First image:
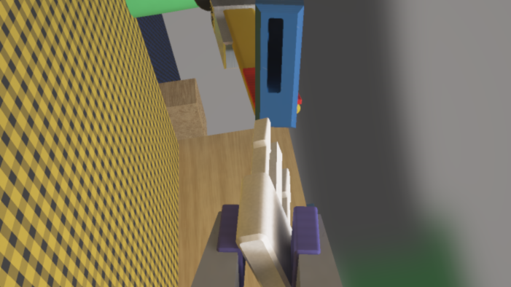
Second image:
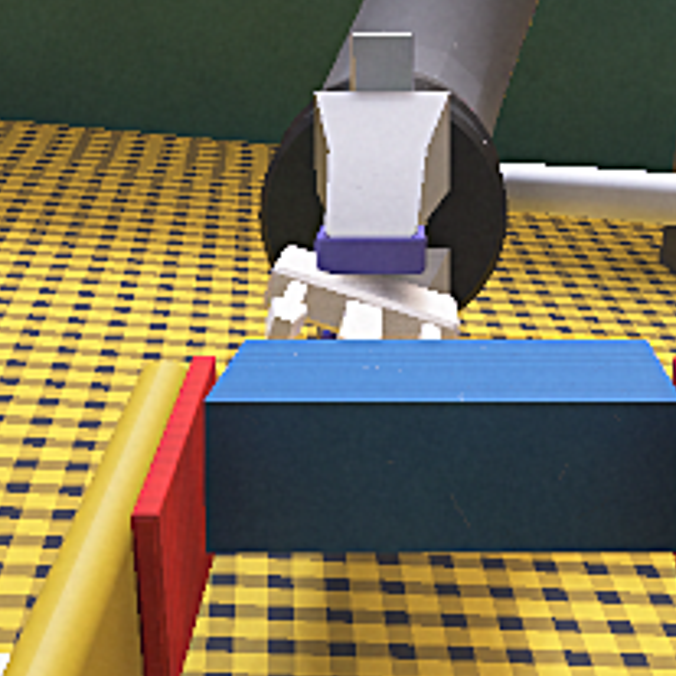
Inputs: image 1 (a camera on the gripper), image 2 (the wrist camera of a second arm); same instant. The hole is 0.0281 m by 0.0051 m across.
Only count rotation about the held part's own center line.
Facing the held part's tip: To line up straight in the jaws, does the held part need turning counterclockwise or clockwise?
Counterclockwise
